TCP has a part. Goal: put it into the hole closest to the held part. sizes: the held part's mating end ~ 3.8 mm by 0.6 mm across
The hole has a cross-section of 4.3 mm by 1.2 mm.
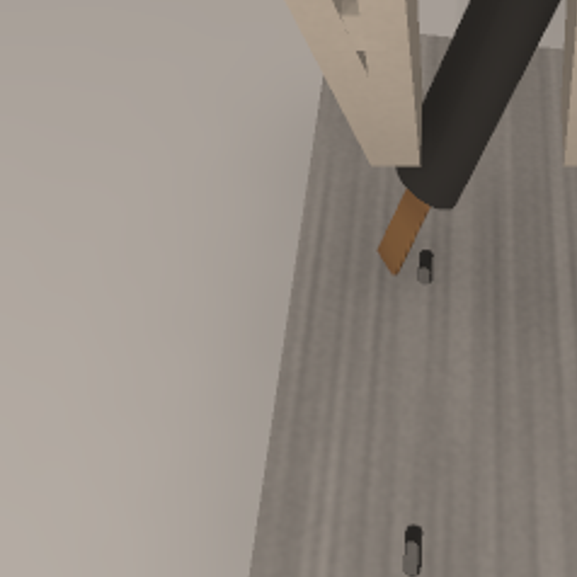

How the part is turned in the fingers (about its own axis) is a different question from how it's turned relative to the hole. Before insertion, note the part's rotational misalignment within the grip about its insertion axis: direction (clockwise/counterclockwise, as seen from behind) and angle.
Counterclockwise, 32°

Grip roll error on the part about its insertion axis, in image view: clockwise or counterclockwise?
counterclockwise

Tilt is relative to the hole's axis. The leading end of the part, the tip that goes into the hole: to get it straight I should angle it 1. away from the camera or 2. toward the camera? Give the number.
1

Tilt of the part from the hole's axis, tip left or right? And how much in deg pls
Left, 15 degrees

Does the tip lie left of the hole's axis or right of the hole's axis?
Left

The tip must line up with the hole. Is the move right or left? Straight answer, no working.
Right

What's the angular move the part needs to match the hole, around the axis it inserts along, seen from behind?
29 degrees clockwise

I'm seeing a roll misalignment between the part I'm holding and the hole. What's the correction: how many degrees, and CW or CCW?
29° CW
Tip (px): [387, 262]
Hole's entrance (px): [425, 266]
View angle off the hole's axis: 42 degrees
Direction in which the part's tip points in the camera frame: [-0.40, 0.74, 0.54]
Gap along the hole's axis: 0.3 mm
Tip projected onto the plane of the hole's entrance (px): [386, 264]
